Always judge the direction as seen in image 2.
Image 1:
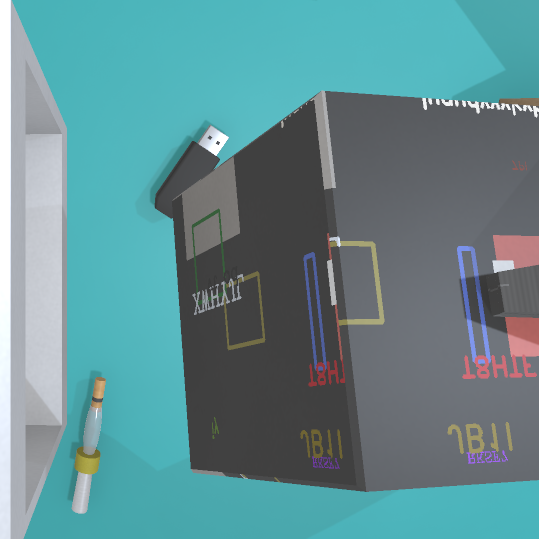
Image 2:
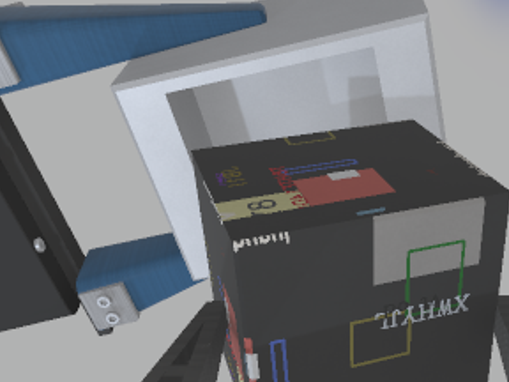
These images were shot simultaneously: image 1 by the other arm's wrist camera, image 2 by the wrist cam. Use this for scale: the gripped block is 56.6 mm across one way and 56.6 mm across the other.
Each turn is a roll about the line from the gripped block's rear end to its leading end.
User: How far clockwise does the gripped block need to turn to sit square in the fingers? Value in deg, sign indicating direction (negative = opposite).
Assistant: 0

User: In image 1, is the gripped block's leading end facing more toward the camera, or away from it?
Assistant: Toward
